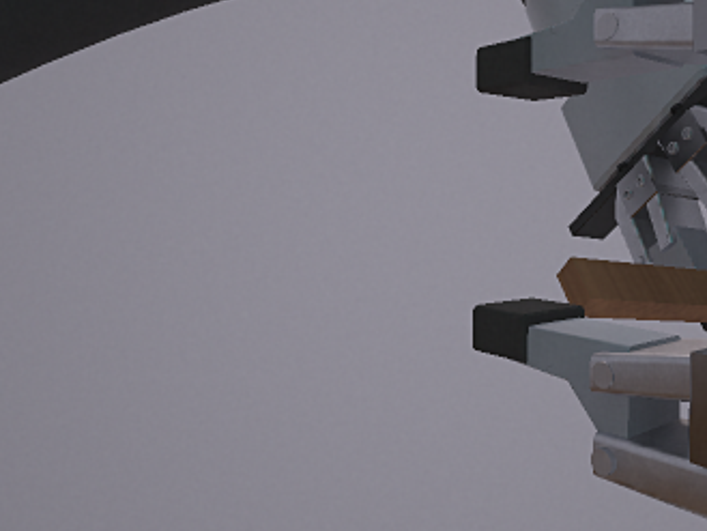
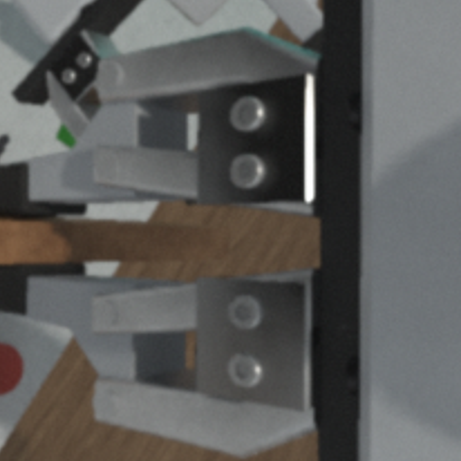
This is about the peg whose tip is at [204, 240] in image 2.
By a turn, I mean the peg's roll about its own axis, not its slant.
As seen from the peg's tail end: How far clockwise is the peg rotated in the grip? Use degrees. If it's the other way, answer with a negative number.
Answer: 7
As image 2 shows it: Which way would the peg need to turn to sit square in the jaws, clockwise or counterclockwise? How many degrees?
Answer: 7° counterclockwise
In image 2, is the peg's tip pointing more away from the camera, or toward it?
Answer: away
